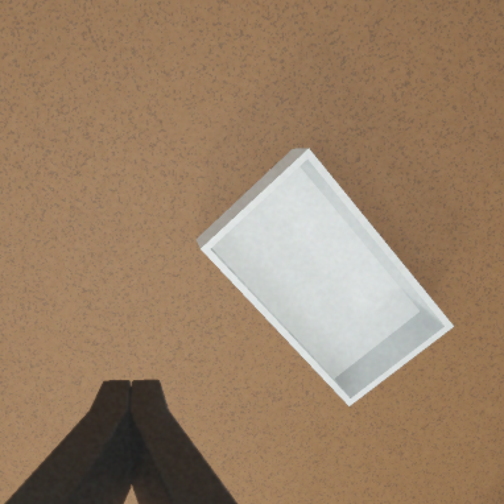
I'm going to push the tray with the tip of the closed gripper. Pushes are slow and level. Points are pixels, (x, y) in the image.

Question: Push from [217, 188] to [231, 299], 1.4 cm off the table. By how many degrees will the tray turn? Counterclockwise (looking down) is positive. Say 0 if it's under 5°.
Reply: 33
